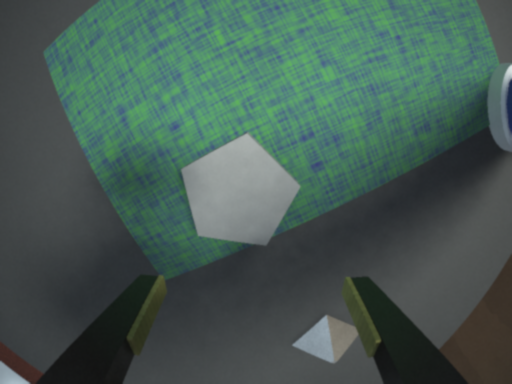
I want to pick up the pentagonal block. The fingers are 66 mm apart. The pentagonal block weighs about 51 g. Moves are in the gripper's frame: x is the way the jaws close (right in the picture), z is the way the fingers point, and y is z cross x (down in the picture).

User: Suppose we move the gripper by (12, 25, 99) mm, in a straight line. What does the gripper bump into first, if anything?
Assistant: The pentagonal block

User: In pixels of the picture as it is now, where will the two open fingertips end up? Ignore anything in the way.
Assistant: (226, 229) and (314, 230)

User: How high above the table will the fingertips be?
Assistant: 1 mm

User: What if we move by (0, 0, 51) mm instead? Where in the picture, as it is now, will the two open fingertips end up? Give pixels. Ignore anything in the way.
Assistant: (194, 226) and (315, 227)

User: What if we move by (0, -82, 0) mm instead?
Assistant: (145, 43) and (367, 45)

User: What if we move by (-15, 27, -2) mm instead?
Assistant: (144, 330) and (297, 338)

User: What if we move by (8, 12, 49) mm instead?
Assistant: (208, 247) and (327, 247)

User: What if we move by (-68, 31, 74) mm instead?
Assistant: (118, 247) and (203, 253)

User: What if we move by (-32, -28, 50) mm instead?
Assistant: (133, 177) and (256, 177)

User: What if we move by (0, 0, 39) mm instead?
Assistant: (189, 236) and (320, 237)

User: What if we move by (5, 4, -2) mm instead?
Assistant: (177, 296) and (353, 296)
